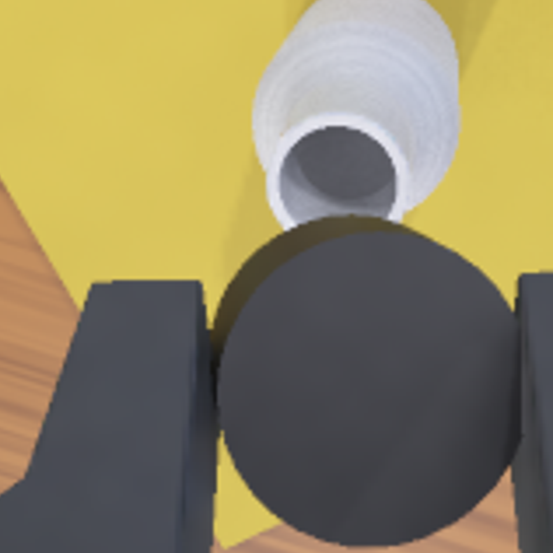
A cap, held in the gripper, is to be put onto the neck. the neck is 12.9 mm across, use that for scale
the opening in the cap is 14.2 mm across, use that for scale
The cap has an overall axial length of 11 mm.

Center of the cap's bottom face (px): (348, 353)
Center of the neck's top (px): (337, 184)
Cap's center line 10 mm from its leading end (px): (373, 385)
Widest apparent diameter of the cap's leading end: 282 px
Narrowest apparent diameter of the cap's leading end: 272 px
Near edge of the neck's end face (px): (353, 114)
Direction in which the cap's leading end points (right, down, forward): [-0.16, -0.03, 0.99]
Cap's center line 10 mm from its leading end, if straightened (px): (336, 417)
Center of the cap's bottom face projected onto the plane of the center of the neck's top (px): (375, 204)
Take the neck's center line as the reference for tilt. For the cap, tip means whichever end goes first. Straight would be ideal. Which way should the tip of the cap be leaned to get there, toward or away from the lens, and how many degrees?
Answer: Toward the lens, 13°
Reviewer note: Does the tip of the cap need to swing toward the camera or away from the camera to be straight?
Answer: The tip needs to swing 13° toward the camera.
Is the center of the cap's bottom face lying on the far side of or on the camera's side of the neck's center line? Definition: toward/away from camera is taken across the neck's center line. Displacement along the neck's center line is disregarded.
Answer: Far side
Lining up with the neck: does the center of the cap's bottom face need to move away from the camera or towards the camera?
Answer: Towards
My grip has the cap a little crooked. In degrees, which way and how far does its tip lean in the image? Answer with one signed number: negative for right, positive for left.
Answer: 9°
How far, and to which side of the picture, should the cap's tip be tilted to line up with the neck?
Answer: 9° to the right
